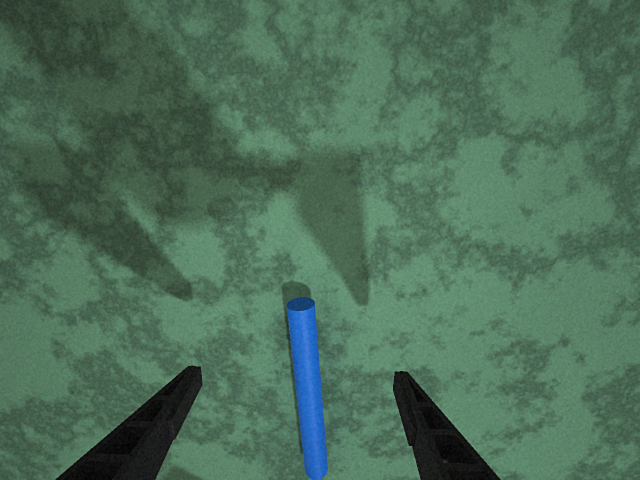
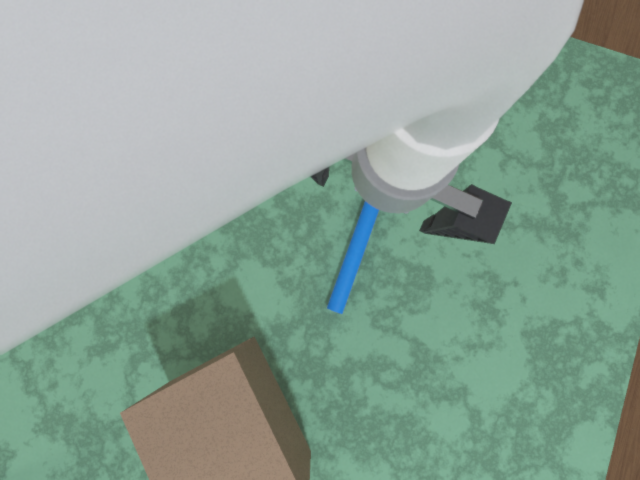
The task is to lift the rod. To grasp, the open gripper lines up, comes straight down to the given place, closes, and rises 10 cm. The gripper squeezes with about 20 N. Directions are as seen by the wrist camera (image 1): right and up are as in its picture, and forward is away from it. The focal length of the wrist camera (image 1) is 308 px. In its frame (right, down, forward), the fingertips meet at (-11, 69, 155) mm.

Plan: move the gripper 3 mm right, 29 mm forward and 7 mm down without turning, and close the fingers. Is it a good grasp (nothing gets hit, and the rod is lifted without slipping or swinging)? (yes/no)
no

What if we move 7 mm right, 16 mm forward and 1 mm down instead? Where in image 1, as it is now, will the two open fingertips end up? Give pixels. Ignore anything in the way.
(225, 364) and (399, 369)

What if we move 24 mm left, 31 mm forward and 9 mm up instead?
(181, 336) and (341, 340)
